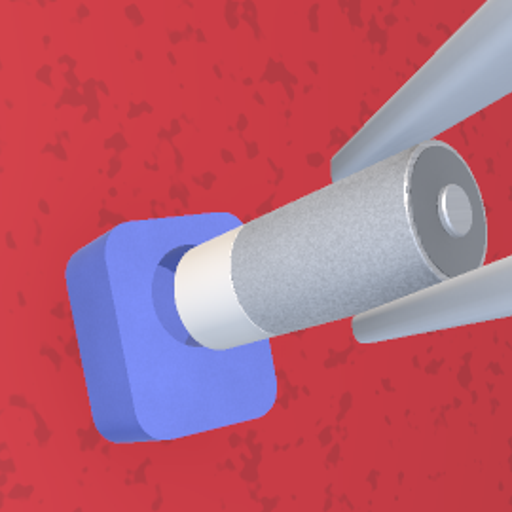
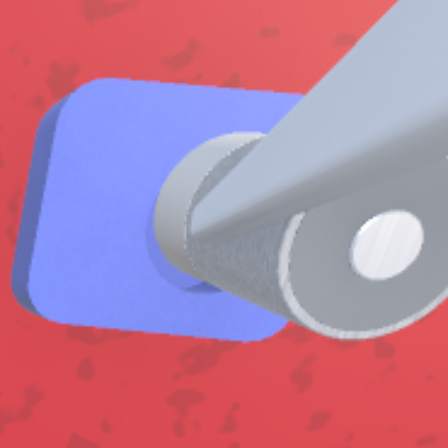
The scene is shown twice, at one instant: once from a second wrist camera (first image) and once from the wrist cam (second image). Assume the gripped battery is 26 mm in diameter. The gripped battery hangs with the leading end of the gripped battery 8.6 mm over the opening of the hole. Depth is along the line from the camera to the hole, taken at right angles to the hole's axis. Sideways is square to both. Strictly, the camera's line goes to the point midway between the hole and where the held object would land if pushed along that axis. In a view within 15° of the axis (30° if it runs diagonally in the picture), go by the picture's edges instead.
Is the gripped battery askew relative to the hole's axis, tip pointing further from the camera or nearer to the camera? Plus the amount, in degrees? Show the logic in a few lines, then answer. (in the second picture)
If it were straight, the gripped battery would be seen about 23° from end-on
It's seen about 24° from end-on
Its tail end leans 24 - 23 = 1° further from the camera, so its tip points nearer to the camera
So: 1° nearer

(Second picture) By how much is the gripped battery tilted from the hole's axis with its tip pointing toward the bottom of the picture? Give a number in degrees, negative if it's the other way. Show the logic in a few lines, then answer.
Tip at (224, 207)
50 mm back along its center line: (381, 245)
If it were straight, that would be at (392, 192)
The difference has a component of 53.1 px toward the bottom of the picture
At about 8.08 px/mm, that's 53.1 / 8.08 = 6.6 mm
Its tail end leans asin(6.6 / 50) = 8° that way, so its tip points toward the top of the picture
So: -8

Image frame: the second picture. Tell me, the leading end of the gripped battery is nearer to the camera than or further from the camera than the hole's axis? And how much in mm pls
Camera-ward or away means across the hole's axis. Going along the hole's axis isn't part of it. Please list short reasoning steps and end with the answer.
The second picture: tip at (224, 207), hole at (213, 225)
The first picture: tip at (211, 298), hole at (194, 295)
Let g be the gap along the axis, d the offset away from the second picture's camera, and s the offset downward in the second picture
s ≈ -3.2 mm
In the second picture it looks 1.4 mm out along the axis: 0.38 g + 0.92 d + 0.02 s = 1.4
In the first picture it looks 3.5 mm out along the axis: 0.68 g + 0.01 d + 0.73 s = 3.5
Solving: g = 8.6 mm, d = -2.0 mm
So: 2.0 mm nearer
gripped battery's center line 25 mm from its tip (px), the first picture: (310, 262)
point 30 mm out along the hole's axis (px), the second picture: (291, 222)
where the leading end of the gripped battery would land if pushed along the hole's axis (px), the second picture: (205, 209)
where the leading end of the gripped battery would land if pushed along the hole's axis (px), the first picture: (187, 306)

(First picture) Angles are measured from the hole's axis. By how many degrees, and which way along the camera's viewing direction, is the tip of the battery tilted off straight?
8° toward the camera

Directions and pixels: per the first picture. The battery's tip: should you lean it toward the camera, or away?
away
